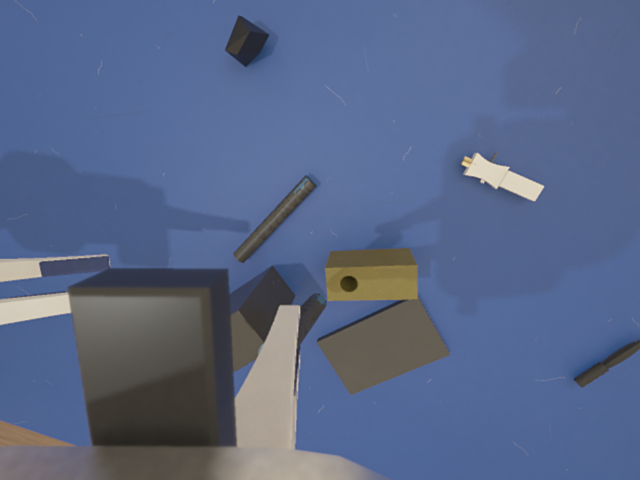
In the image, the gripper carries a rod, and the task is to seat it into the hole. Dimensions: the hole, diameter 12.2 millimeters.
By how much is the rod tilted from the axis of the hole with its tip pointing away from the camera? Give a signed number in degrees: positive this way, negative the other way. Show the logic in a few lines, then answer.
Tip at [317, 302]
30 mm back along its center line: [306, 315]
If it were straight, that would be at [310, 327]
The difference has a component of 9.9 px towards the camera
At about 1.65 px/mm, that's 9.9 / 1.65 = 6.0 mm
Its tail end leans asin(6.0 / 30) = 12° that way, so its tip points away from the camera
Final answer: 12

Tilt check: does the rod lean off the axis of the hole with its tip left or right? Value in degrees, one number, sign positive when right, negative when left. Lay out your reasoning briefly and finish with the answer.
Tip at [317, 302]
30 mm back along its center line: [306, 315]
If it were straight, that would be at [310, 327]
The difference has a component of 5.5 px left
At about 1.86 px/mm, that's 5.5 / 1.86 = 3.0 mm
Its tail end leans asin(3.0 / 30) = 6° that way, so its tip points right
Final answer: 6

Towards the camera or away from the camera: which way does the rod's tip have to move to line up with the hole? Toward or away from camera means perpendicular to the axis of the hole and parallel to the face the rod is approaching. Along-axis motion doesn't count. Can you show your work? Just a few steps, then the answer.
Tip at [317, 302], hole at [348, 284]
Gap along the axis ≈ 27.3 mm
Pushed straight in, it lands at [322, 285]
Its miss has a component of 6.6 px away from the camera
Scale that way ≈ 1.33 px/mm
Offset = 6.6 / 1.33 = 5.0 mm
Final answer: towards

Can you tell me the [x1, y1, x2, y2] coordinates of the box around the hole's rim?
[340, 276, 357, 292]

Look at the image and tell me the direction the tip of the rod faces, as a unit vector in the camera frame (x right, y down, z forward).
[0.19, -0.06, 0.98]

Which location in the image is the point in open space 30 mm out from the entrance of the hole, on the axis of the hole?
[346, 303]
